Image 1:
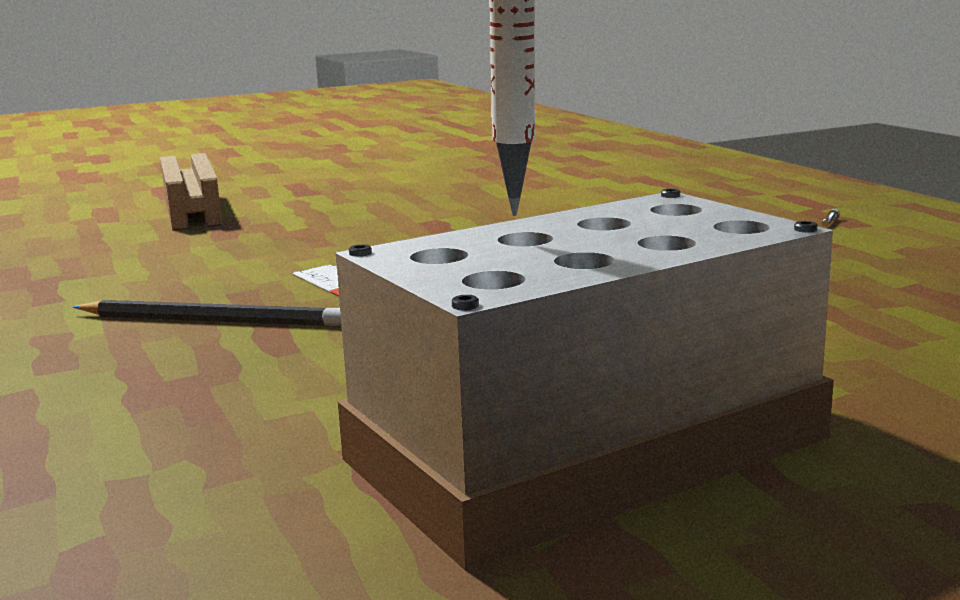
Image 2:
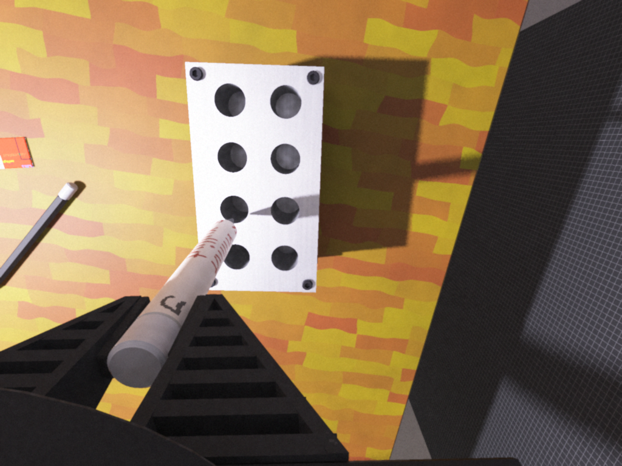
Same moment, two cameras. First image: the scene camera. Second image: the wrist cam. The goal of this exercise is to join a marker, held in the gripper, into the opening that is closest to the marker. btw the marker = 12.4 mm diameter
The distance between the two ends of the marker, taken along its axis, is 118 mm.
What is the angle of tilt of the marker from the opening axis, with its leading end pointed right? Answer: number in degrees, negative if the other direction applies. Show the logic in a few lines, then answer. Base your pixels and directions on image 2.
Leading end at (232, 219)
50 mm back along its center line: (211, 251)
If it were straight, that would be at (204, 249)
The difference has a component of 7.0 px right
At about 2.43 px/mm, that's 7.0 / 2.43 = 2.9 mm
Its rear end leans asin(2.9 / 50) = 3° that way, so its leading end points left
Answer: -3

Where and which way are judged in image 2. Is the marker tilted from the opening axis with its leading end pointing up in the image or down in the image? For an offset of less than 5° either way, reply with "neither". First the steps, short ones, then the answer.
Leading end at (232, 219)
50 mm back along its center line: (211, 251)
If it were straight, that would be at (204, 249)
The difference has a component of 2.4 px down in the image
At about 2.3 px/mm, that's 2.4 / 2.3 = 1.0 mm
Its rear end leans asin(1.0 / 50) = 1° that way, so its leading end points up in the image
Answer: neither

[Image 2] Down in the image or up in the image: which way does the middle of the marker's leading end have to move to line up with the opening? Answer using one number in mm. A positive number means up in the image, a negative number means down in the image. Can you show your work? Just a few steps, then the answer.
Leading end at (232, 219), opening at (234, 209)
Gap along the axis ≈ 8.0 mm
Pushed straight in, it lands at (235, 216)
Its miss has a component of 6.6 px down in the image
Scale that way ≈ 1.67 px/mm
Offset = 6.6 / 1.67 = 4.0 mm
Answer: 4.0
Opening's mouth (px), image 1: (525, 239)
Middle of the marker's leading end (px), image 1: (514, 215)
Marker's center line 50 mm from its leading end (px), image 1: (512, 42)
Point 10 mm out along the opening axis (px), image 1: (524, 206)
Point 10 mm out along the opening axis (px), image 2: (230, 213)
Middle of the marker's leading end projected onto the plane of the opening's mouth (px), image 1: (515, 241)

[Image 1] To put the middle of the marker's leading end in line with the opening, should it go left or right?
Right

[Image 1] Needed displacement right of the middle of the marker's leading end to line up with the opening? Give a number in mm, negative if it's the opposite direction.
3.0
